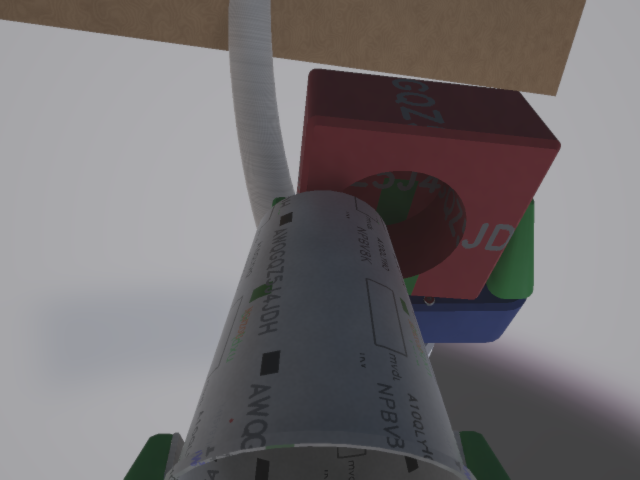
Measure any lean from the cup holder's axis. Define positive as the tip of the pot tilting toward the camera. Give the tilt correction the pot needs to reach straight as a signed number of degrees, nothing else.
2

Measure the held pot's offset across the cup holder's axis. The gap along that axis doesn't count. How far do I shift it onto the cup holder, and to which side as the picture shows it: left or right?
24.6 mm to the right
